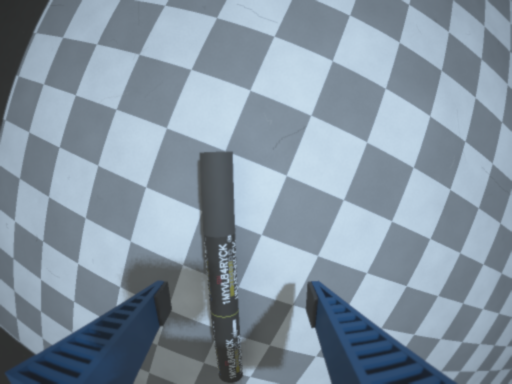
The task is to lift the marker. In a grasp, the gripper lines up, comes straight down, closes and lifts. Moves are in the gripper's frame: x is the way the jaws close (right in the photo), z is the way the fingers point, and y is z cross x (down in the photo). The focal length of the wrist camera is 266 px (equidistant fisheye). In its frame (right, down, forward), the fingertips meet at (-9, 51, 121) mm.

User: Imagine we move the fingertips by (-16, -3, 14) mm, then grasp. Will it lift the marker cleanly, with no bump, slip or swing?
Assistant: Yes

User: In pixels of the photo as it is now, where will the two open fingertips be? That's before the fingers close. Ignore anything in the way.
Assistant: (150, 276) and (272, 279)
